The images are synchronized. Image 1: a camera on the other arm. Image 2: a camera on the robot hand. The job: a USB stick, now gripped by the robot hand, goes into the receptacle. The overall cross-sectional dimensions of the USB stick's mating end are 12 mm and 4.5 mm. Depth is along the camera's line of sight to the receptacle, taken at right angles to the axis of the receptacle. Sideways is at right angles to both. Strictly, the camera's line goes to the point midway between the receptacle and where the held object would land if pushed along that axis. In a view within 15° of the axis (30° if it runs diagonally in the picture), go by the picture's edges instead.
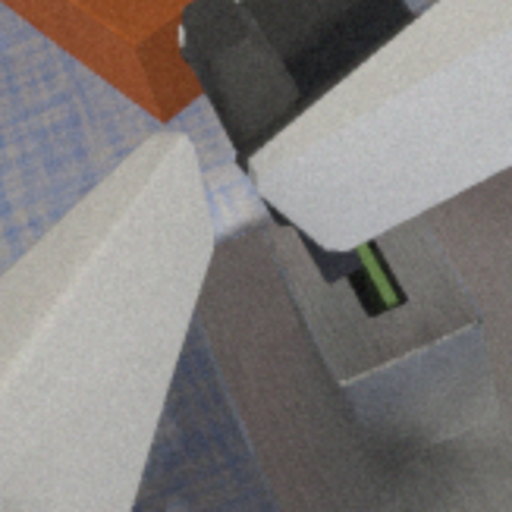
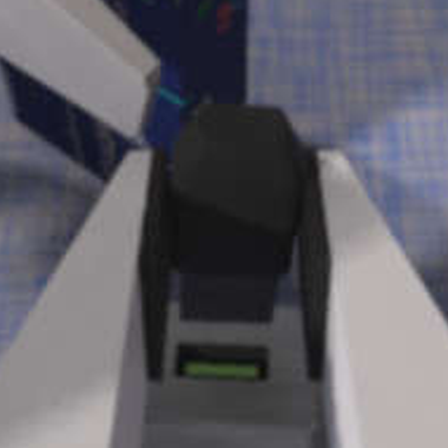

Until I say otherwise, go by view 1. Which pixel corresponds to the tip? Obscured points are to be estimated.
(324, 241)
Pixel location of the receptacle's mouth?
(367, 271)
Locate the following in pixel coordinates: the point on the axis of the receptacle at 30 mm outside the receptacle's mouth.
(320, 92)
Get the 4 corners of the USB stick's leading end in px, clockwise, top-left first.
(287, 217), (321, 198), (364, 266), (328, 287)
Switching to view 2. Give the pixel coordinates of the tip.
(226, 309)
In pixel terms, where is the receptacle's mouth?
(221, 361)
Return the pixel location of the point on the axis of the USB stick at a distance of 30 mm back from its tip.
(240, 146)
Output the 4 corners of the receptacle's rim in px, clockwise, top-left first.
(176, 341), (269, 346), (268, 381), (173, 377)
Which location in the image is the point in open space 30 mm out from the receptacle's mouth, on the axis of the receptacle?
(218, 241)
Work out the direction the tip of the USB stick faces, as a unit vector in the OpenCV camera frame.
[-0.06, 0.64, 0.77]
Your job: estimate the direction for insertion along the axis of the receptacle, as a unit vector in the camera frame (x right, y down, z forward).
[0.00, 0.55, 0.84]
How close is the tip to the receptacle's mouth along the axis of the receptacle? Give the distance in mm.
8 mm
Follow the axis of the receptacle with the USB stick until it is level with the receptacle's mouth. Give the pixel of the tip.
(226, 336)
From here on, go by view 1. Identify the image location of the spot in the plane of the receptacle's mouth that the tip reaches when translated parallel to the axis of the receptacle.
(337, 280)
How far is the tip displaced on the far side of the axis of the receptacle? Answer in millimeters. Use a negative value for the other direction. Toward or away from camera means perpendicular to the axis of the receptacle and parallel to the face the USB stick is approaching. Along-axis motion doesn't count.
0
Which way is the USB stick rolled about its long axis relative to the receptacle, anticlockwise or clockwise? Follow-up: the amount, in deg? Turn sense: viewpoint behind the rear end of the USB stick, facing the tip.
Anticlockwise, 3°
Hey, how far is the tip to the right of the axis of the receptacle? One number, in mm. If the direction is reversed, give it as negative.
-4
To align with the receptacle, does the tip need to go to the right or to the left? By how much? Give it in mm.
Right, 4 mm
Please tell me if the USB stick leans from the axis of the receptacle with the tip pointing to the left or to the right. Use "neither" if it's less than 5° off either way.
Right
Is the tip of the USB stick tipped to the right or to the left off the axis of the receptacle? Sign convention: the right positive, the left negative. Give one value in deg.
7
